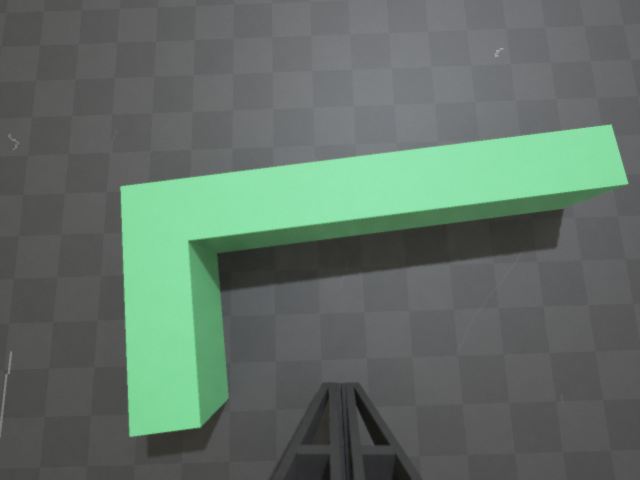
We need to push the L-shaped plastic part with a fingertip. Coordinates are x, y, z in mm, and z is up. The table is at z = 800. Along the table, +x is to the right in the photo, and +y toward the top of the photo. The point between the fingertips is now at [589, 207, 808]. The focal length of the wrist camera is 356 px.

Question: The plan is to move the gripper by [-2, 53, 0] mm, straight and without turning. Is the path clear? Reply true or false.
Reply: false

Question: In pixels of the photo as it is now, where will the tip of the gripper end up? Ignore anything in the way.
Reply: [332, 207]

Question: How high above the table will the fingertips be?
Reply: 8 mm

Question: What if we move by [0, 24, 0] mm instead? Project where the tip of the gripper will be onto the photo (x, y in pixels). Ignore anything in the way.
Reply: [340, 304]
